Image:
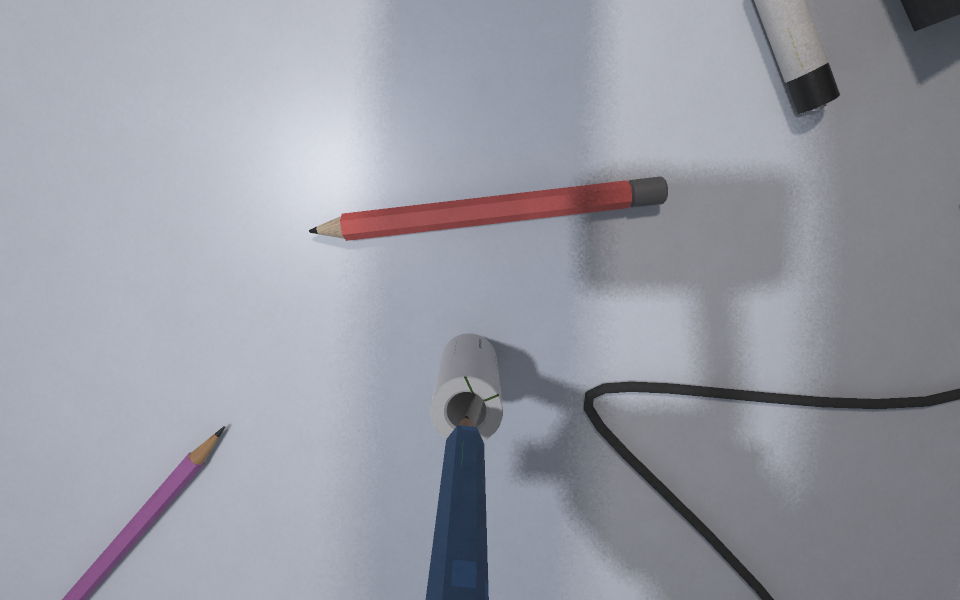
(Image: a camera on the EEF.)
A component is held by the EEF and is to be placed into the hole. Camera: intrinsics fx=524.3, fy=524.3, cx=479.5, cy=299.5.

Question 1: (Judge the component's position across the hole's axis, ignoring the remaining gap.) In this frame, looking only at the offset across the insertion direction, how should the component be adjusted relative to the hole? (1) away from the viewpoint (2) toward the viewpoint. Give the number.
2
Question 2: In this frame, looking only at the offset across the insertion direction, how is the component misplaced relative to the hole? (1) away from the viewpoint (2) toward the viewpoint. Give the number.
1
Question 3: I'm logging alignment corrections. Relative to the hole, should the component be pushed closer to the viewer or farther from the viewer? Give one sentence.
It should be pushed closer to the viewer.
